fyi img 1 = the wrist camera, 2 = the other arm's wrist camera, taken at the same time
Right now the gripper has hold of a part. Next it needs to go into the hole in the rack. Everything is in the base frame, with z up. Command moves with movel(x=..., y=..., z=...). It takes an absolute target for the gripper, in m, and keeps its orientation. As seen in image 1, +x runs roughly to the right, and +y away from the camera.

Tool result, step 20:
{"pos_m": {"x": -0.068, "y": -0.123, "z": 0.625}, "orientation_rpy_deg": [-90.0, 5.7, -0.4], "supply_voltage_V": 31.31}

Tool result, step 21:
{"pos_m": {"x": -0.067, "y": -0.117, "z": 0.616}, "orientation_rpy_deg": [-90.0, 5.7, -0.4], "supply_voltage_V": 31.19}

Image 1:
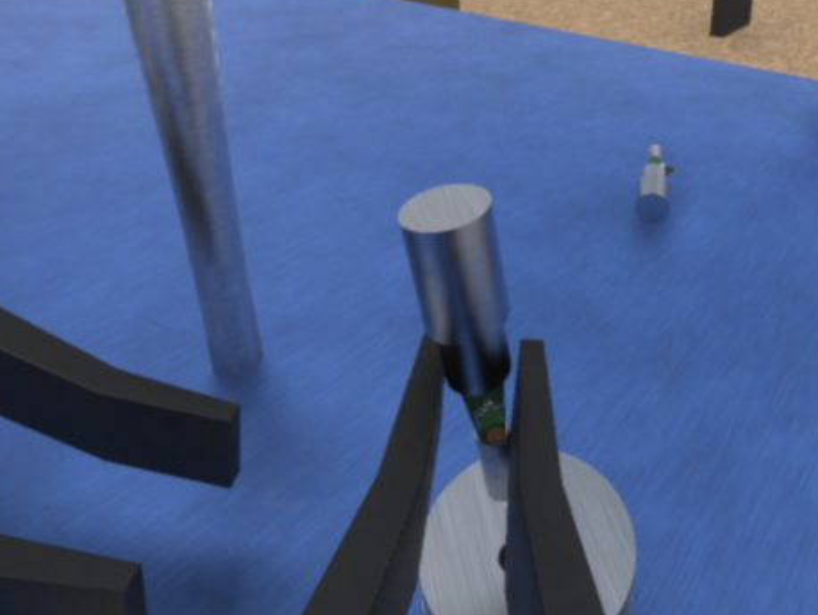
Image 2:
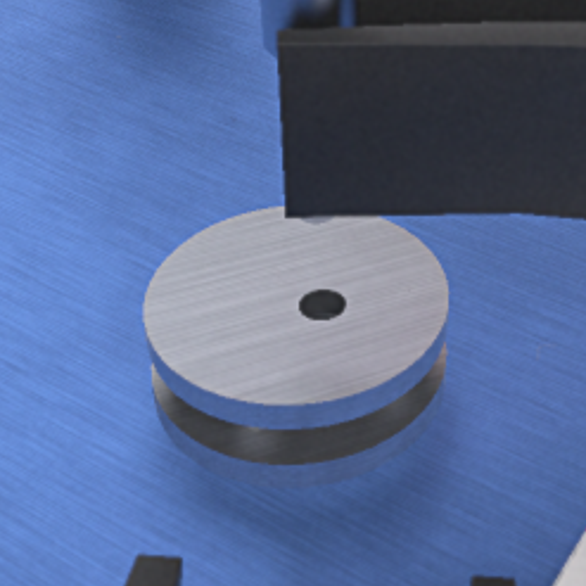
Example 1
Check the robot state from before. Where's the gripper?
{"x": -0.067, "y": -0.117, "z": 0.616}
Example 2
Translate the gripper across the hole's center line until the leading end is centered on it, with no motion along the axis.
movel(x=-0.065, y=-0.117, z=0.616)
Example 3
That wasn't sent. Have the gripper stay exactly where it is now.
movel(x=-0.067, y=-0.117, z=0.616)
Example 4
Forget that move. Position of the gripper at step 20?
{"x": -0.068, "y": -0.123, "z": 0.625}
